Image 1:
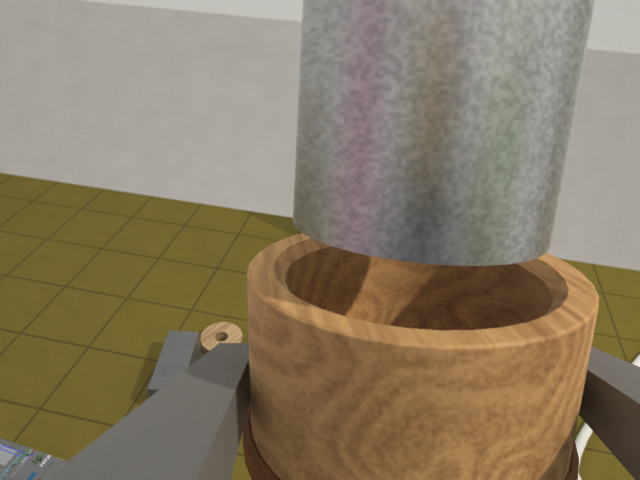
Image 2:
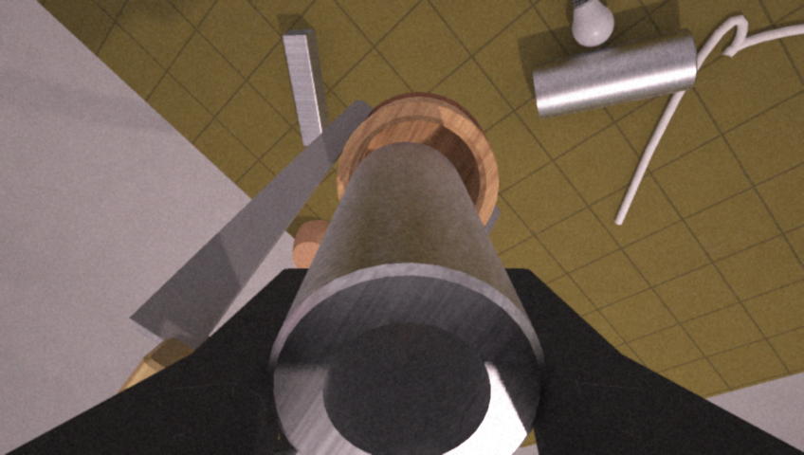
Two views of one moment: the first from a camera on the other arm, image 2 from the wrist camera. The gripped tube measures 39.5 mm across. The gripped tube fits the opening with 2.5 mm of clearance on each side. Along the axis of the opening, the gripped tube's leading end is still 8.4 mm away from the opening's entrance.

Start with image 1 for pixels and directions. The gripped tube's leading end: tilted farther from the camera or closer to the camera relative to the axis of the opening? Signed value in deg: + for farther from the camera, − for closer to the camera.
-2

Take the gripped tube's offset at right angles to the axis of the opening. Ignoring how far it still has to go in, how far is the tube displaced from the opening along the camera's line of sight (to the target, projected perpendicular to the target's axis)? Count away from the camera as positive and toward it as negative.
-4.7 mm

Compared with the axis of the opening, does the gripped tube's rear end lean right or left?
Right

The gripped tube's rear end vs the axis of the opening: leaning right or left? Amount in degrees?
Right, 2°
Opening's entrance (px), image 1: [414, 266]
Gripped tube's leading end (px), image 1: [416, 226]
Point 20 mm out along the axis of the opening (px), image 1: [423, 149]
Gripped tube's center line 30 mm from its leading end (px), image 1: [439, 24]
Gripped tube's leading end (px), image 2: [405, 200]
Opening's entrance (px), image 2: [417, 185]
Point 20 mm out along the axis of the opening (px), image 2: [415, 201]
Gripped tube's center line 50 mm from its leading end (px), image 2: [406, 259]
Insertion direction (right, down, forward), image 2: [0.04, -0.33, 0.94]
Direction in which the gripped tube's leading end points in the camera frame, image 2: [0.00, -0.34, 0.94]
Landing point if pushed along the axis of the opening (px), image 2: [406, 194]
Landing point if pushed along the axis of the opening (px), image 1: [413, 276]

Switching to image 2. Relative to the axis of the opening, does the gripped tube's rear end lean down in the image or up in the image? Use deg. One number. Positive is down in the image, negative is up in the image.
0
